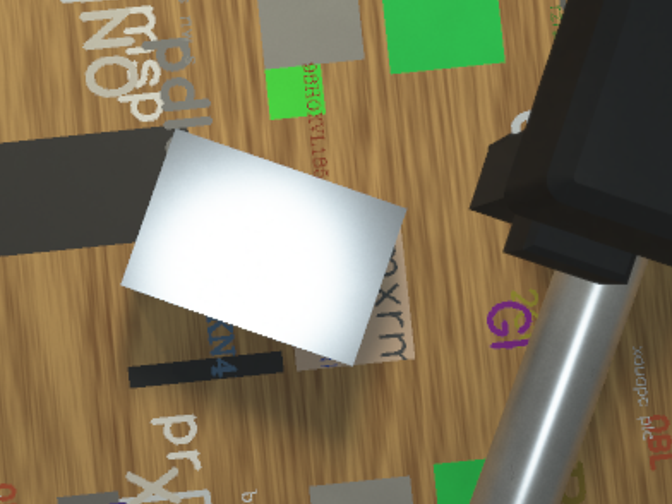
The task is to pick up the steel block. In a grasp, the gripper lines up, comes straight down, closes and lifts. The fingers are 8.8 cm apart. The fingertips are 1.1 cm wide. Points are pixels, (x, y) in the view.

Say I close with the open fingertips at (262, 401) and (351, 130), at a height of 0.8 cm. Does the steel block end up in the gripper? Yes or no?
Yes
